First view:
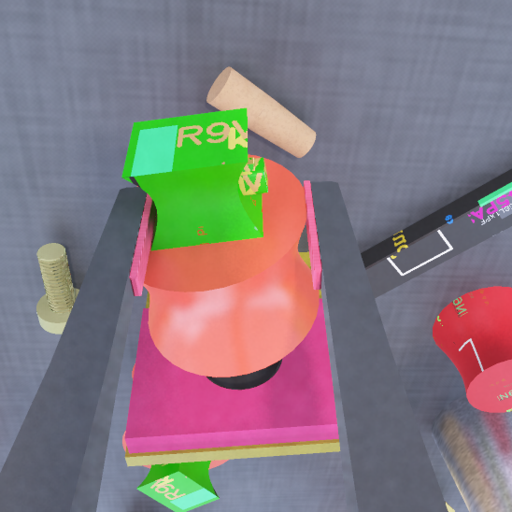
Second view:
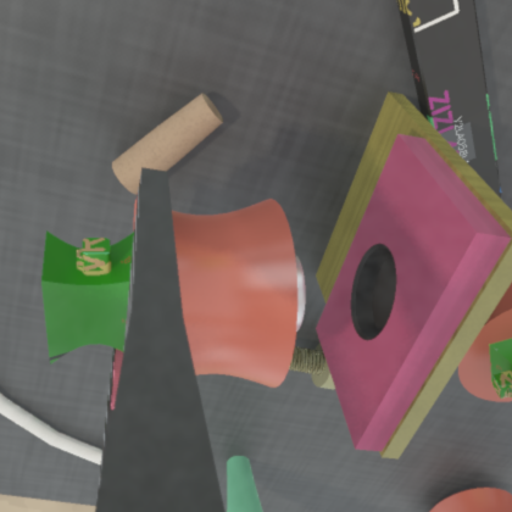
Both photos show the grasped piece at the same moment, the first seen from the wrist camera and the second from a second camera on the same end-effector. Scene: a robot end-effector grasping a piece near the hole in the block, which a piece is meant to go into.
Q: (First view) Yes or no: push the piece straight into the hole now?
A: No. Swing the piece's back end 7.1 degrees to the right and 4.2 degrees away from the viewer, pivoting on its tip. Shift the piece 5.3 mm away from the viewer. Then slide it straight in.
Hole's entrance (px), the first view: (240, 354)
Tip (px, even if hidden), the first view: (237, 316)
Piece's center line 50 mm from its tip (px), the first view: (198, 179)
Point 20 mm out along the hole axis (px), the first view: (237, 310)
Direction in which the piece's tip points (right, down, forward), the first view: [0.12, 0.70, 0.70]
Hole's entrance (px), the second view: (371, 291)
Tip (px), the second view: (292, 292)
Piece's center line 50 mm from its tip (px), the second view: (93, 297)
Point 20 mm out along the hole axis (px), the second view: (301, 282)
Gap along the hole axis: 23.5 mm
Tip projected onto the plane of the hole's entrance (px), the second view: (377, 304)
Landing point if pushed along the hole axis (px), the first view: (241, 368)
